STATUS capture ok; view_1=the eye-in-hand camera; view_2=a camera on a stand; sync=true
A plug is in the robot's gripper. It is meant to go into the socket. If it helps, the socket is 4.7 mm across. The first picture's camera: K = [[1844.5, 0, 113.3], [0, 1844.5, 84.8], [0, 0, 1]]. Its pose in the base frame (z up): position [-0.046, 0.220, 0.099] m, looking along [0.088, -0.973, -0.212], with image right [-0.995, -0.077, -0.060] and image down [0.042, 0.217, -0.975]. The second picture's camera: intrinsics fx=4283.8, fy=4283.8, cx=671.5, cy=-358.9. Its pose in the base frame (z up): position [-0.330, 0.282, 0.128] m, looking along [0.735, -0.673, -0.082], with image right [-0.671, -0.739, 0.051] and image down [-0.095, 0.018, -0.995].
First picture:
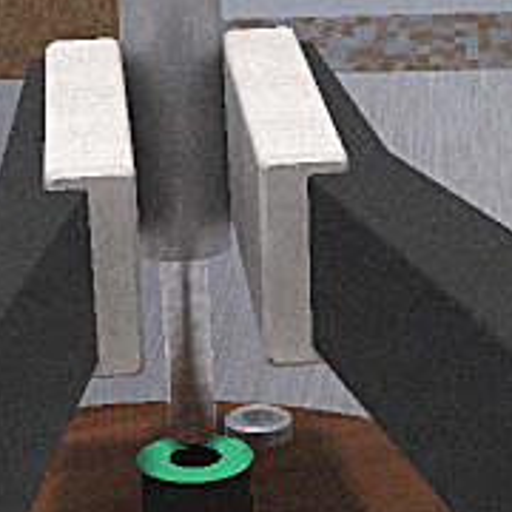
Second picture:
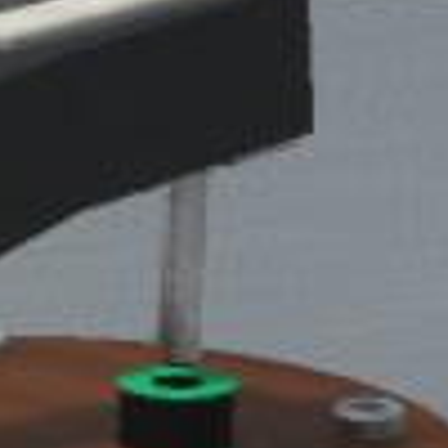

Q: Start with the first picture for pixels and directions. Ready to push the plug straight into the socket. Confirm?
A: Yes. It's lined up and straight, so guide it straight in.
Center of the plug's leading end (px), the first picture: [193, 440]
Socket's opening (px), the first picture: [195, 457]
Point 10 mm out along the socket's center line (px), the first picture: [189, 351]
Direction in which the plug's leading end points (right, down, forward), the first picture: [0.06, 0.98, 0.21]
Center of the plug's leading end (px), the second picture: [177, 363]
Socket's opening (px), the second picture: [177, 382]
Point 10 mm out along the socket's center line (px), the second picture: [182, 267]
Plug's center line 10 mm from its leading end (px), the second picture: [182, 249]
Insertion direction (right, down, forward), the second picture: [-0.05, 1.00, 0.08]
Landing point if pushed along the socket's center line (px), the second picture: [177, 382]
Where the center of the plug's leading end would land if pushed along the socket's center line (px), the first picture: [194, 457]
